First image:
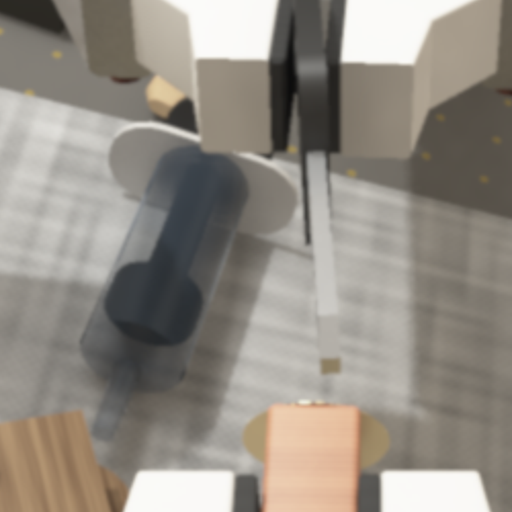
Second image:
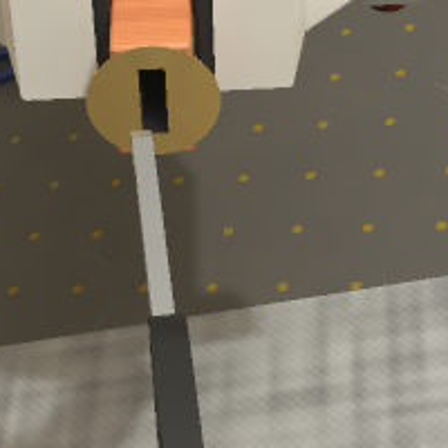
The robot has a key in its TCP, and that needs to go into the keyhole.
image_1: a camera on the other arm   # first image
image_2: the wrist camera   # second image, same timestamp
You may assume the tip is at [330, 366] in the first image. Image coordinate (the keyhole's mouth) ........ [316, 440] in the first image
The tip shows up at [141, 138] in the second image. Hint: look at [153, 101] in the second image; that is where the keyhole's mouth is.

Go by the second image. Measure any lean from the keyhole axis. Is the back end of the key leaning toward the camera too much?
No

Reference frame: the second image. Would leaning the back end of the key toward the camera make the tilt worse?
No

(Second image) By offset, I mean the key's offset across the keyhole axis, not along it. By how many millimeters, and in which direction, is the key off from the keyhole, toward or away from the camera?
1 mm toward the camera

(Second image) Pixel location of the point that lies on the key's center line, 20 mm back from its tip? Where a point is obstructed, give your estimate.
[162, 317]

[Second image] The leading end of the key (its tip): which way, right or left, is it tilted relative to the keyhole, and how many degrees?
Left, 6°

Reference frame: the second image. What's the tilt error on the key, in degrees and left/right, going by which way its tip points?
6° left

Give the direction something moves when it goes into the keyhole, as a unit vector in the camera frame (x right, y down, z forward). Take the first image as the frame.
[-0.02, 0.74, -0.67]

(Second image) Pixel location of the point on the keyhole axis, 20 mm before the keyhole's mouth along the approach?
[152, 240]

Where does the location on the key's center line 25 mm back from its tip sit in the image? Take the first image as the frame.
[317, 184]

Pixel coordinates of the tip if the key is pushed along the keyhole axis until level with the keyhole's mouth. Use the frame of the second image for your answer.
[141, 93]

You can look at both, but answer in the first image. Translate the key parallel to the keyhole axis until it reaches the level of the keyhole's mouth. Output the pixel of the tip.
[327, 435]

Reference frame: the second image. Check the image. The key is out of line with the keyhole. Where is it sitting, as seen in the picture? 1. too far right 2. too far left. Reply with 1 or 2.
2

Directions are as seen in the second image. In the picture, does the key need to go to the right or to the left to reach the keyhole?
It needs to go to the right.

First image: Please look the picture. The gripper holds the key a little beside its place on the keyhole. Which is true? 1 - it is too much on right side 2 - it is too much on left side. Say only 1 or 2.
1

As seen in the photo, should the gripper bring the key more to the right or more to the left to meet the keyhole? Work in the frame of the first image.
It should bring it more to the left.

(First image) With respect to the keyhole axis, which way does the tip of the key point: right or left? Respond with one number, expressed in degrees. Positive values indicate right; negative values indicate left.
+5

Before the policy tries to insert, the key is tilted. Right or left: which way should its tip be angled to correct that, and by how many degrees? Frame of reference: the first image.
Left, 5 degrees
